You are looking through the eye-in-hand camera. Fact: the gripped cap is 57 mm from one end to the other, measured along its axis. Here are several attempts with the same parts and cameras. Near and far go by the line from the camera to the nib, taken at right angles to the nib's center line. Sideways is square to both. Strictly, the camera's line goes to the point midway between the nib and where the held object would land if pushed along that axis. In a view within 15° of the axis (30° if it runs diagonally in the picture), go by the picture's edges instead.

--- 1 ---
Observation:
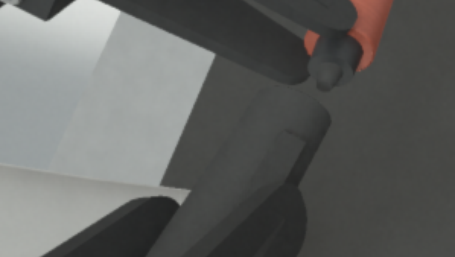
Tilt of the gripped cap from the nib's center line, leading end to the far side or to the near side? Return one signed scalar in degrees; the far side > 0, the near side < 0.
-10.2
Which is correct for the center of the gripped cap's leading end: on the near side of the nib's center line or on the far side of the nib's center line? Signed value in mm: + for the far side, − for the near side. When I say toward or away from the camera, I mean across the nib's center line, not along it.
-5.9
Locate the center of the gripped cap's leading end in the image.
(294, 109)

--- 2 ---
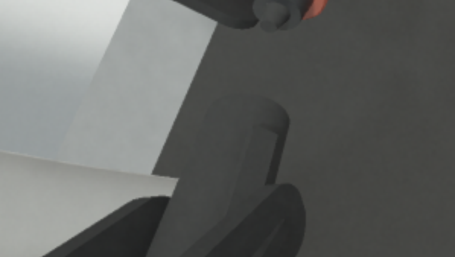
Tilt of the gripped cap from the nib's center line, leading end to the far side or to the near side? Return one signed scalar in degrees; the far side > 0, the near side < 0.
+5.6
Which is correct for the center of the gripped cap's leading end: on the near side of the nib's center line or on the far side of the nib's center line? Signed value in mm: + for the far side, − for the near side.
+9.6
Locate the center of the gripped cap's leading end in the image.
(249, 119)

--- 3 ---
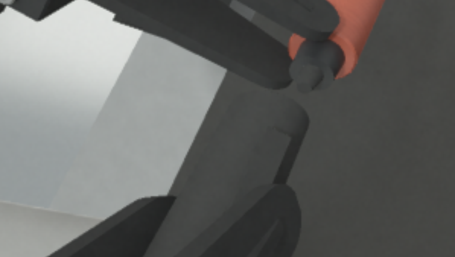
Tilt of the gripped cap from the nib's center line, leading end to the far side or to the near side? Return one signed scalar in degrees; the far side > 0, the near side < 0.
-4.9
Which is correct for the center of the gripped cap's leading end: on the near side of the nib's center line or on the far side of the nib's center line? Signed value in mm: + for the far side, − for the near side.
-4.5
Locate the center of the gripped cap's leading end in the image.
(270, 115)

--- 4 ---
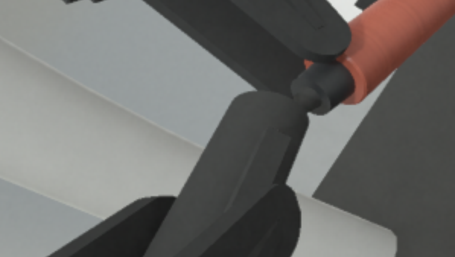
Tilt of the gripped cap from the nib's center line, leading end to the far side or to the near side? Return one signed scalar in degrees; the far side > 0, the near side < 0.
+10.5
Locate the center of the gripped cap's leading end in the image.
(270, 115)
